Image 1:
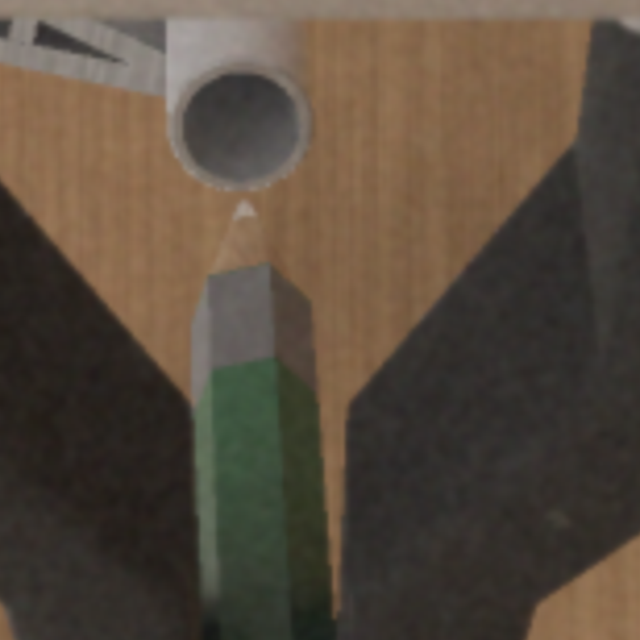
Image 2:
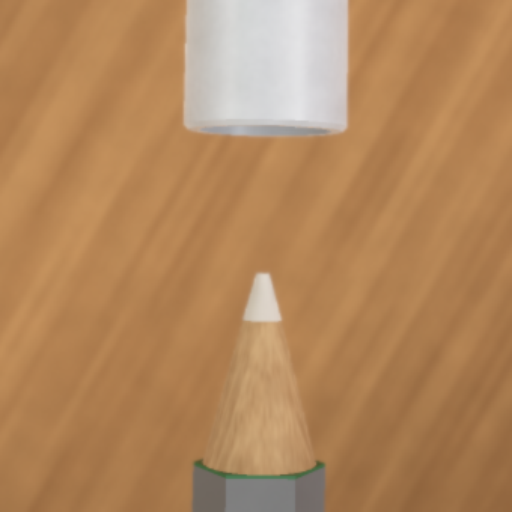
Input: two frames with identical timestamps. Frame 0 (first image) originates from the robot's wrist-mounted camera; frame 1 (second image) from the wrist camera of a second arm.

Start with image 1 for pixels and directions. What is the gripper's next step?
It's lined up and straight, so slide it straight in.
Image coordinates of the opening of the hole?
[241, 128]
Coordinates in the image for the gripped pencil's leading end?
[245, 206]
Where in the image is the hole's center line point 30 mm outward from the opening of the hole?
[252, 344]
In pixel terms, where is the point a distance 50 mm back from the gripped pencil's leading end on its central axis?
[266, 623]
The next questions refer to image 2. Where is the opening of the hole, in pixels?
[265, 130]
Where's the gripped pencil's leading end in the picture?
[262, 273]
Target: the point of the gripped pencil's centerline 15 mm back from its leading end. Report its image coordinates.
[259, 467]
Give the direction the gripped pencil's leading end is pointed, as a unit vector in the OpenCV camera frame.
[0.02, -0.99, 0.14]
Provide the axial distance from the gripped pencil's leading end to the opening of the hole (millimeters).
11.4 mm
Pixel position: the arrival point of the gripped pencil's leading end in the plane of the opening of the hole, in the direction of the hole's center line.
[265, 130]
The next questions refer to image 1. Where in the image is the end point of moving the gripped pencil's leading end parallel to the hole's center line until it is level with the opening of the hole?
[241, 128]
